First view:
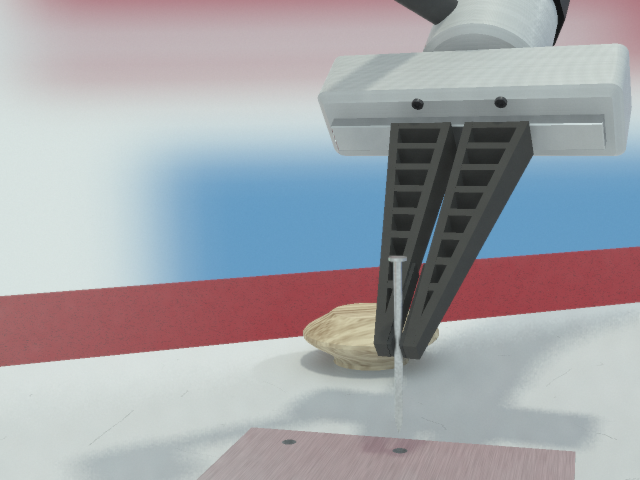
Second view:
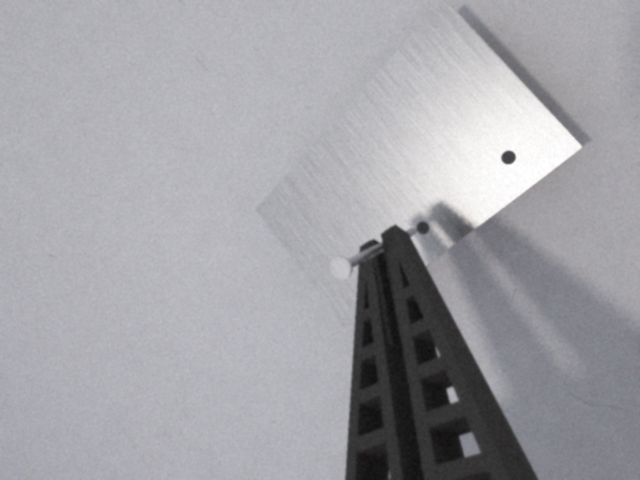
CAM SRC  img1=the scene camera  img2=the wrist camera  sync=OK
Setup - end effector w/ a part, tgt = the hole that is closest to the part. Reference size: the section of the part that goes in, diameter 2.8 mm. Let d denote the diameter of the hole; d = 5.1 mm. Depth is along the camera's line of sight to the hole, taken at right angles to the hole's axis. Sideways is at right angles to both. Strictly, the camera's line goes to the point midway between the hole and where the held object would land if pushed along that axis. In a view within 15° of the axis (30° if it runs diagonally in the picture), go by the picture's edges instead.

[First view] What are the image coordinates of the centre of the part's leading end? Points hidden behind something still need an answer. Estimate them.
(399, 433)

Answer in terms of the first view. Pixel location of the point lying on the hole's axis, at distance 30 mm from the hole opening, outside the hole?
(399, 365)

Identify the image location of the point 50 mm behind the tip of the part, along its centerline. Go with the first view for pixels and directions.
(397, 288)

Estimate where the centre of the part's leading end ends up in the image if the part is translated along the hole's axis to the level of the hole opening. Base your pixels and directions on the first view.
(399, 451)

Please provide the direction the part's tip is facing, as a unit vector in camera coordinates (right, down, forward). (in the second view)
[0.51, -0.19, 0.84]

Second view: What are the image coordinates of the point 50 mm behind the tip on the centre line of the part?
(357, 259)

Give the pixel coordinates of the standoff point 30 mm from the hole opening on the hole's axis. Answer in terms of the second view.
(393, 243)

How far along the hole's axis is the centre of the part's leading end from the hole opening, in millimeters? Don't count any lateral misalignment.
6.4 mm

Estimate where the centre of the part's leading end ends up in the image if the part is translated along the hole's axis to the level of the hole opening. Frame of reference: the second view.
(422, 226)

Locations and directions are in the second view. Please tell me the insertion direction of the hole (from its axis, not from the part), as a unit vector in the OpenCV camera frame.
[0.50, -0.19, 0.84]

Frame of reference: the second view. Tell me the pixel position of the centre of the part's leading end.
(416, 229)

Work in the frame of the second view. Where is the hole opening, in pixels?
(422, 228)

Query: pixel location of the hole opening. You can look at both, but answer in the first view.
(400, 450)

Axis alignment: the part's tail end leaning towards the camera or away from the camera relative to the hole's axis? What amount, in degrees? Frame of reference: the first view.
0°
